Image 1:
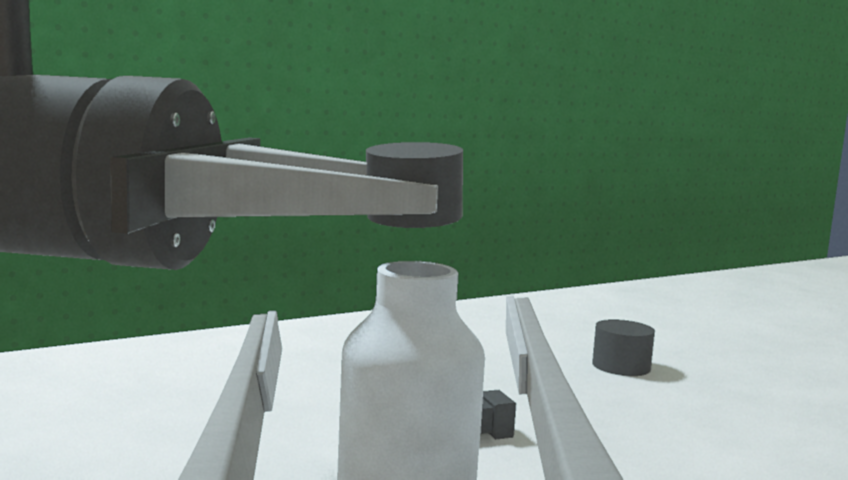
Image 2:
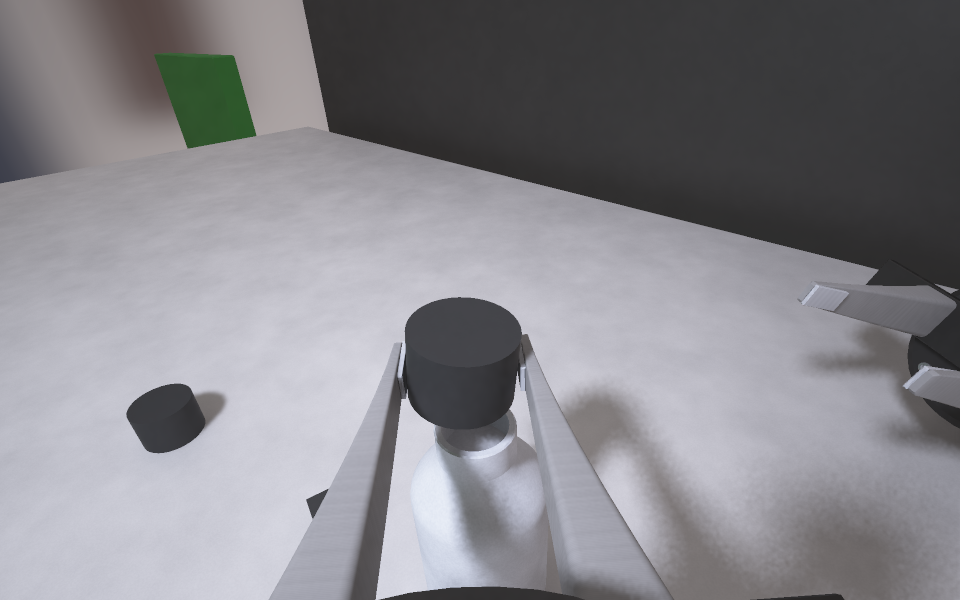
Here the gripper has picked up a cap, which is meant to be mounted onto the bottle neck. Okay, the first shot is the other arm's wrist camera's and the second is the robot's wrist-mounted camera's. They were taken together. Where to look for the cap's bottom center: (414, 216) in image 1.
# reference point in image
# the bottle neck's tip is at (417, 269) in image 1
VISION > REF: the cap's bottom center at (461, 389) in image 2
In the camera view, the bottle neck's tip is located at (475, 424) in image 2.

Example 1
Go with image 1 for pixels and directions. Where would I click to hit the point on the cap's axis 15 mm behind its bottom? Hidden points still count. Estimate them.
(414, 176)
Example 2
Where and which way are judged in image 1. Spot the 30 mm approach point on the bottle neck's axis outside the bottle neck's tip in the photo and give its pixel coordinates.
(422, 189)
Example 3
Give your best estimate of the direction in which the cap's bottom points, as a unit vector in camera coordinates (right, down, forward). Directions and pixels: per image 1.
[0.00, 0.96, 0.27]
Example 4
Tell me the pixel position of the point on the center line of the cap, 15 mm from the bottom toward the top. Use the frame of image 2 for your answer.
(462, 354)
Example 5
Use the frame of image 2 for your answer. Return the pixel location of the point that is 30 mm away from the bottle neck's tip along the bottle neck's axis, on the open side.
(470, 358)
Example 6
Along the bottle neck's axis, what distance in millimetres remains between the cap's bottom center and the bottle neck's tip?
19.4 mm
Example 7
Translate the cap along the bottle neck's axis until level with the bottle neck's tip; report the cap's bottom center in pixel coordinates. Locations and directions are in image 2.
(465, 430)
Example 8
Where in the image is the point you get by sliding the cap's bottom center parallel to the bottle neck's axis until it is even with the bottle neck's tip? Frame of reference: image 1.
(412, 266)
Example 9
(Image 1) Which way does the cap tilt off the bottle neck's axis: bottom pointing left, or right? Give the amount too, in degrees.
right, 3°
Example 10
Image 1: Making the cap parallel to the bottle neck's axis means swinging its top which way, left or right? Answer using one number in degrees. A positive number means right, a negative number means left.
3
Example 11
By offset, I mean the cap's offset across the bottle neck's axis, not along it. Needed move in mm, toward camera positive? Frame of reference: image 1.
3.9 mm
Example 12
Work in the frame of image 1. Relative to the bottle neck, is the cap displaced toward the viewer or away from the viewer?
Away from the viewer
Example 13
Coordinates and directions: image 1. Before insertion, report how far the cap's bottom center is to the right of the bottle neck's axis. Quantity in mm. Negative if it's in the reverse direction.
-2.2
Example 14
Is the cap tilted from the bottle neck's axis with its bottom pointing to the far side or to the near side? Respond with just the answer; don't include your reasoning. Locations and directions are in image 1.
far side
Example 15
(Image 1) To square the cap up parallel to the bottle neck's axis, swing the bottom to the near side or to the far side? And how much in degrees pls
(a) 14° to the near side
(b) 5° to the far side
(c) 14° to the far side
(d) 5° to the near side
d
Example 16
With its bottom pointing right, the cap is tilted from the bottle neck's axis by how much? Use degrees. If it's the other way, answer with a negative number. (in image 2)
-6
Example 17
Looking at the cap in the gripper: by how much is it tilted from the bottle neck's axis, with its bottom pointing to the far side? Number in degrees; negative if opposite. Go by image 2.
3
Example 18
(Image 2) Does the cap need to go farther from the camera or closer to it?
Farther from the camera, by 2.5 mm.
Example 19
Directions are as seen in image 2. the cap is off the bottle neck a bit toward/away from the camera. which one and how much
toward, 2.5 mm
